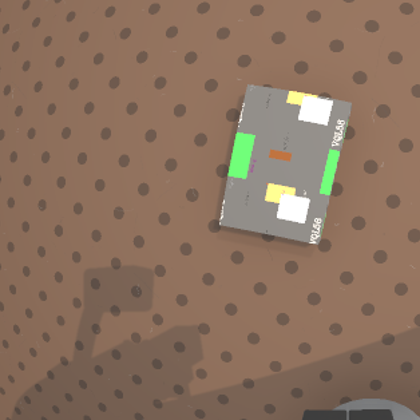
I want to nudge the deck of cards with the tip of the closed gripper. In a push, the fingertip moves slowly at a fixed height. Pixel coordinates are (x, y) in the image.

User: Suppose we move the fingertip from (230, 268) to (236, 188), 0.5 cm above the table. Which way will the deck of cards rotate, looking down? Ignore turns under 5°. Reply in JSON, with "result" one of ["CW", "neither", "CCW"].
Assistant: {"result": "CW"}
